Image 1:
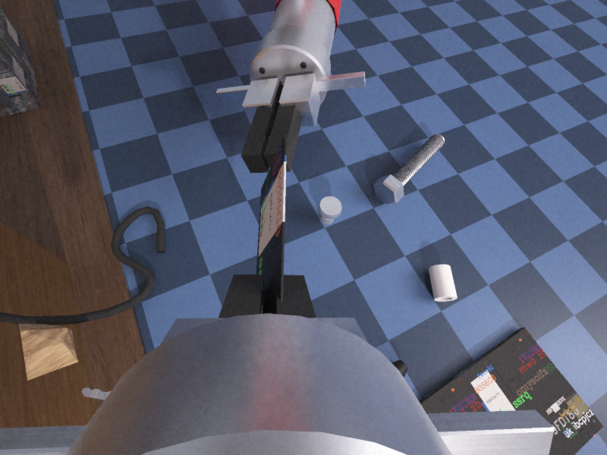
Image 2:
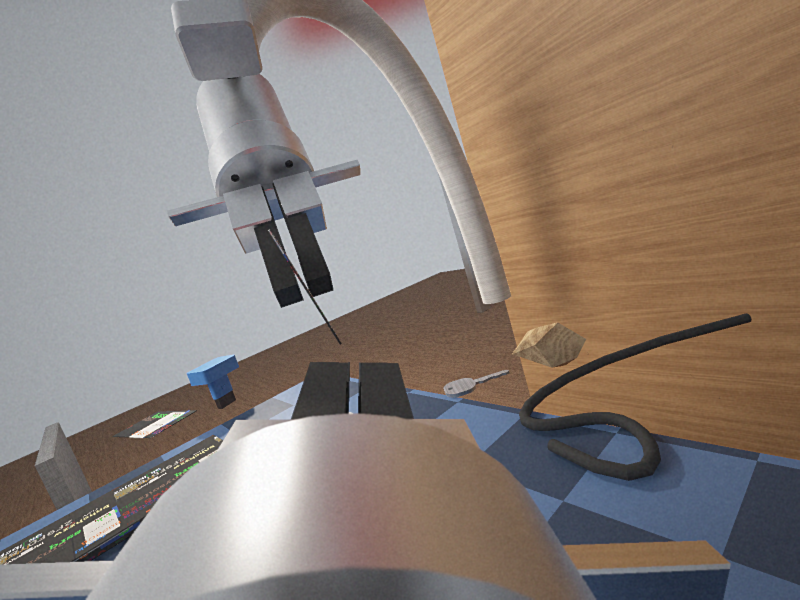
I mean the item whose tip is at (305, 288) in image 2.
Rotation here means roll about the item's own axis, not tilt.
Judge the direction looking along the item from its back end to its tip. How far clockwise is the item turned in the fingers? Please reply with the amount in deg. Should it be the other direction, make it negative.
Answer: +13

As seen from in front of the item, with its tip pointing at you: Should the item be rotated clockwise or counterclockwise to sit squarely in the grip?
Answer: clockwise

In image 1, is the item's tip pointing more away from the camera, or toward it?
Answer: away

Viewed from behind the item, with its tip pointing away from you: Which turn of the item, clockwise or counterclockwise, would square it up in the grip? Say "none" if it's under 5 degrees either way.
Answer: counterclockwise

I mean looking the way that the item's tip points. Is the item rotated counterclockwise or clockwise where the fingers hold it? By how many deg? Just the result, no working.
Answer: 13 degrees clockwise
